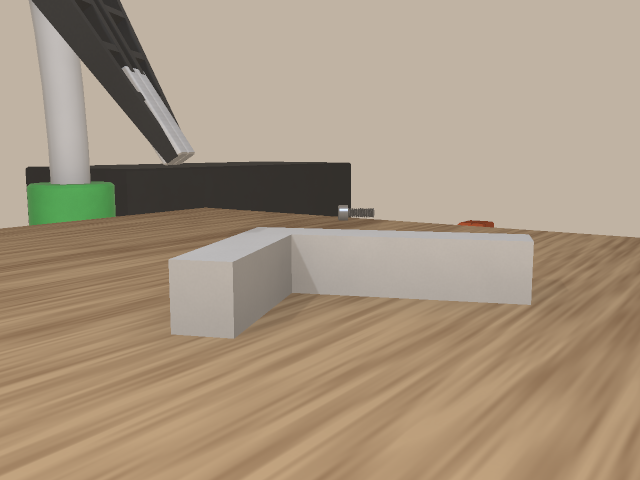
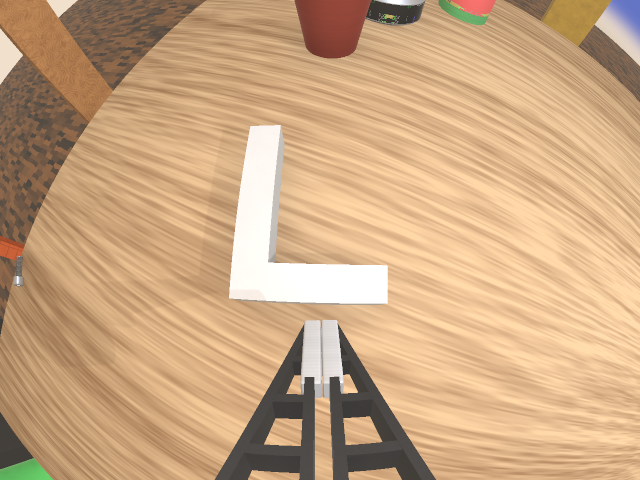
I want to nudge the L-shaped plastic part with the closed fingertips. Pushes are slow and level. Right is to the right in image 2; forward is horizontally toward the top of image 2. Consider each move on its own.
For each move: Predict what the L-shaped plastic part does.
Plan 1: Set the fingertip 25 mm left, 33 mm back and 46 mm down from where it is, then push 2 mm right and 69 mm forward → It slides along with almost no turn.
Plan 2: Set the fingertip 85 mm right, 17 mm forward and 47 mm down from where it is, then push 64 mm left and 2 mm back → It slides, and turns clockwise by about 10° (seen from above).
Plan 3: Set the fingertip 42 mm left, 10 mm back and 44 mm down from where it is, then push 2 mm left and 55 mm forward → It slides, and turns clockwise by about 20° (seen from above).
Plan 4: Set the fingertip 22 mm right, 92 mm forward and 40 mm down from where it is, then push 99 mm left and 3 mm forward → It slides, and turns counterclockwise by about 45° (seen from above).
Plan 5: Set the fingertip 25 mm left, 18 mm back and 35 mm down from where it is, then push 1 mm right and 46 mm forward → It slides along with almost no turn.
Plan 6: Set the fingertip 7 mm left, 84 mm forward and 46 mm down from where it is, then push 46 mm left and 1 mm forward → It slides, and turns counterclockwise by about 25° (seen from above).
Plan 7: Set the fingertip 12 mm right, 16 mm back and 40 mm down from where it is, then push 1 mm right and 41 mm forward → It slides, and turns counterclockwise by about 10° (seen from above).
